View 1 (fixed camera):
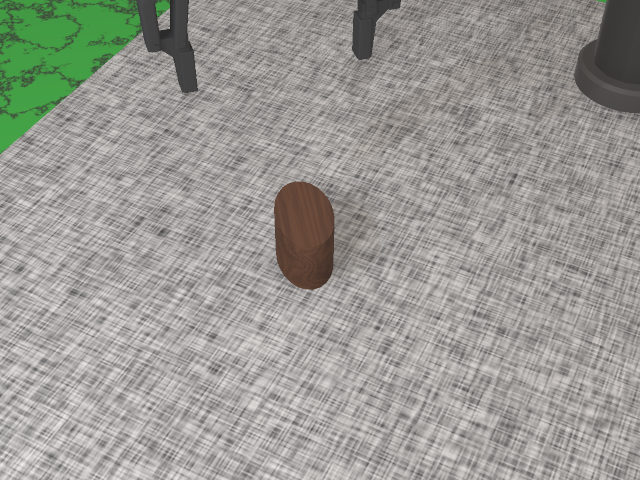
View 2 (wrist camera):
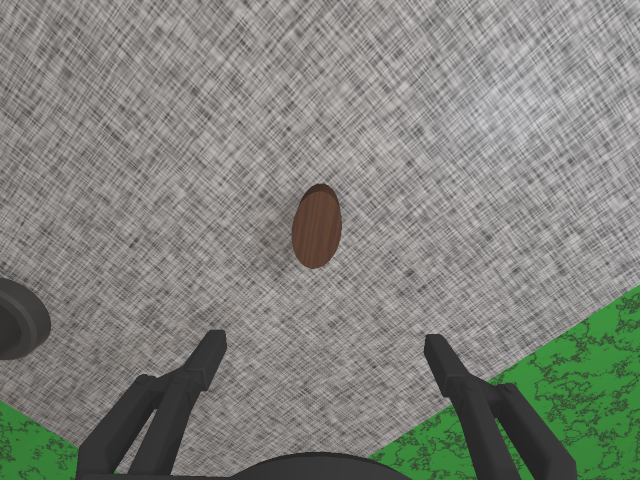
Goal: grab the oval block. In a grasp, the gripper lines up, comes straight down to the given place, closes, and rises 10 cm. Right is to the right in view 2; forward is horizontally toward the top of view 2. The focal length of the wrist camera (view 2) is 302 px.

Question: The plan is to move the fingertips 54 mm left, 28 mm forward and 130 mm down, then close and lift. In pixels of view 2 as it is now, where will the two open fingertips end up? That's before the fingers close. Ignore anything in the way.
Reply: [209, 220] and [322, 221]

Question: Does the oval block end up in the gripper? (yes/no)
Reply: no

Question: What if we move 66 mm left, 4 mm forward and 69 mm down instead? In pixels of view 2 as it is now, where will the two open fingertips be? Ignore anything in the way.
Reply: [166, 274] and [305, 276]

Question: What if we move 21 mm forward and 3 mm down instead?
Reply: [224, 300] and [427, 304]

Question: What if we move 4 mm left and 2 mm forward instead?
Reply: [218, 336] and [416, 340]

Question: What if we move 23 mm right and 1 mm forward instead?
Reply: [269, 338] and [468, 342]
